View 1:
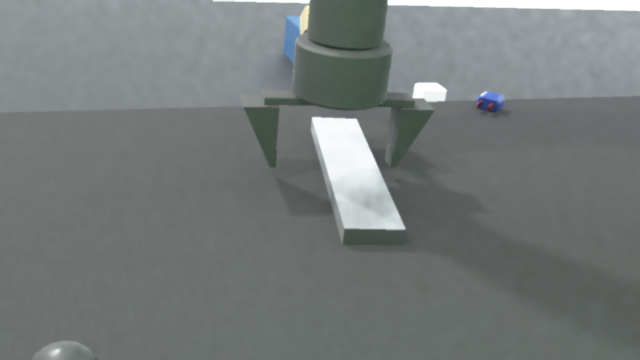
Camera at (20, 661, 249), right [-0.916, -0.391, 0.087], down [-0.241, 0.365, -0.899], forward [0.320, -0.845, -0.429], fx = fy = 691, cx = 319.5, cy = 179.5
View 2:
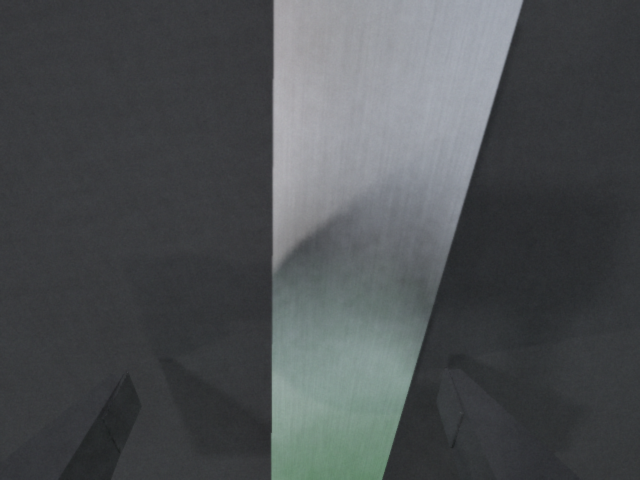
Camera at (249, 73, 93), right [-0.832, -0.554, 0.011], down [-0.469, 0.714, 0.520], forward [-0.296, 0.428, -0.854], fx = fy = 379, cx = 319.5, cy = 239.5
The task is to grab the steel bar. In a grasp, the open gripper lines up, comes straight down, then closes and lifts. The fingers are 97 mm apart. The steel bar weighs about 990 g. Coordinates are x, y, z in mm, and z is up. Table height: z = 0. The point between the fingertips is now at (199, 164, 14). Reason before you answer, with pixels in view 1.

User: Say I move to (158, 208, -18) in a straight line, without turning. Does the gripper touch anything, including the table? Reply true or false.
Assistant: Path of the gripper's tip: (331, 164) to (355, 233)
Height above the table: 14 mm to -18 mm
After 30 mm, a finger hits the table at (396, 187).
Answer: true
